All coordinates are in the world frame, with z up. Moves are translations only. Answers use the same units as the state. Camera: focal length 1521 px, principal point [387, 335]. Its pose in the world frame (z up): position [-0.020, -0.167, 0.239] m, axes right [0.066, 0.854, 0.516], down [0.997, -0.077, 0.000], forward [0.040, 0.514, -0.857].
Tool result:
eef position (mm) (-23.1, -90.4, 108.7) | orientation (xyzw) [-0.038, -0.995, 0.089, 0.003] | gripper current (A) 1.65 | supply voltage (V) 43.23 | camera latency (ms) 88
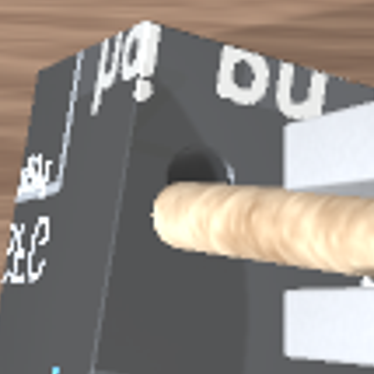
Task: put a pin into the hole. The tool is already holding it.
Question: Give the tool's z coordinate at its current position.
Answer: 108.7
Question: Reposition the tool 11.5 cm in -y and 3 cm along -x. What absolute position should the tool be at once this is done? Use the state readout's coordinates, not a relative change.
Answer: (-53.1, -205.4, 108.7)
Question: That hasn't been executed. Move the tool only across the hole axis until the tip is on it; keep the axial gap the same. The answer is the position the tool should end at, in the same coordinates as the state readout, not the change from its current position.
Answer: (-28.2, -82.3, 108.7)
